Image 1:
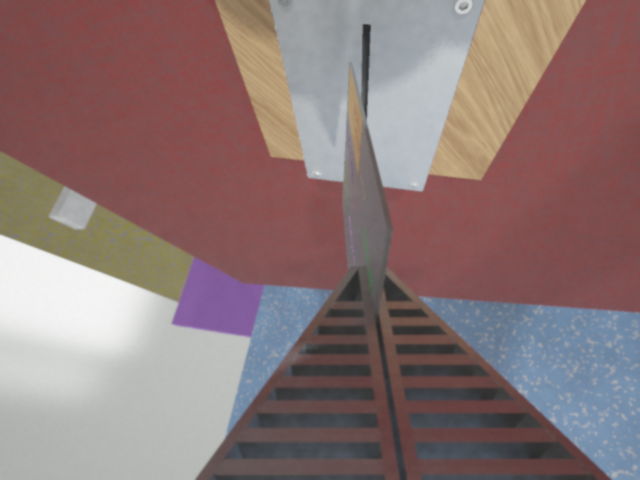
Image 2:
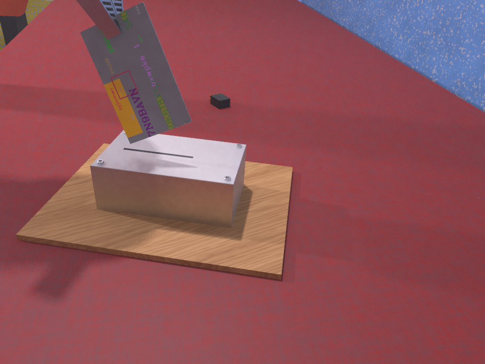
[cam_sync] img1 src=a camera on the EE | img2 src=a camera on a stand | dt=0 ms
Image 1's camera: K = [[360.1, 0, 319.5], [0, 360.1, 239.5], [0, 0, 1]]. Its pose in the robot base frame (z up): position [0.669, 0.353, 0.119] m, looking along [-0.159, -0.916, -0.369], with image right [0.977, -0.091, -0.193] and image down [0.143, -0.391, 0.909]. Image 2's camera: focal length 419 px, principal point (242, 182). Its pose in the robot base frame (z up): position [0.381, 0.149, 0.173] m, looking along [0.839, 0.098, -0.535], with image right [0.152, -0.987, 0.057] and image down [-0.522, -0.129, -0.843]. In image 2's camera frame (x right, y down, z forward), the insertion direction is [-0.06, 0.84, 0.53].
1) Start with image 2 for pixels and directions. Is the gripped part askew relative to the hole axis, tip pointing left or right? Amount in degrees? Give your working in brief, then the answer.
Tip at (160, 133)
50 mm back along its center line: (132, 67)
If it were straight, that would be at (156, 66)
The difference has a component of 25.2 px left
At about 1.47 px/mm, that's 25.2 / 1.47 = 17.1 mm
Its back end leans asin(17.1 / 50) = 20° that way, so its tip points right
Answer: 20 degrees right
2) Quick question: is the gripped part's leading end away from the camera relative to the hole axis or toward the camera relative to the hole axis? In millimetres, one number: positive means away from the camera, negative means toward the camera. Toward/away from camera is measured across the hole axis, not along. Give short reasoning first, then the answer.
Image 2: tip at (160, 133), hole at (158, 153)
Image 1: tip at (346, 140), hole at (364, 93)
Let g be the gap along the axis, d the offset away from image 2's camera, and s the offset to the right in image 2
s ≈ 2.5 mm
In image 2 it looks 14.6 mm out along the axis: 0.88 g + 0.48 d = 14.6
In image 1 it looks -3.3 mm across the axis (right is positive): 0.89 d + 0.45 s = -3.3
Solving: g = 19.3 mm, d = -5.0 mm
Answer: -5.0
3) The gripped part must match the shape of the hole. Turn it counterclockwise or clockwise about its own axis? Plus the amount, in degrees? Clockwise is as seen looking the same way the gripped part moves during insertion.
3 degrees counterclockwise
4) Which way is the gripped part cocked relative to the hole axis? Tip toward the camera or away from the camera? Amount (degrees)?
22 degrees toward
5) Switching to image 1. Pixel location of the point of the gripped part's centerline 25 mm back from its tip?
(350, 174)
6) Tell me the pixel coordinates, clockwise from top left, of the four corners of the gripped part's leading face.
(348, 66), (351, 66), (344, 197), (342, 197)
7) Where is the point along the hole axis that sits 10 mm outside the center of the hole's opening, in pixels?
(360, 113)
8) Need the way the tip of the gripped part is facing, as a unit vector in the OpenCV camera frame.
[0.00, -0.65, 0.76]
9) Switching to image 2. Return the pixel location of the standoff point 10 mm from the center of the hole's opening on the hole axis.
(157, 141)
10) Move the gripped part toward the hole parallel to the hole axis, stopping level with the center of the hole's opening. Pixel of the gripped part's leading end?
(161, 156)
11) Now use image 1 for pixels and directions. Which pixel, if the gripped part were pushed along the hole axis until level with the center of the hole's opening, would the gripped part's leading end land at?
(354, 100)
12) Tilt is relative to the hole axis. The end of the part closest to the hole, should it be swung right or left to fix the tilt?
It should be swung right.
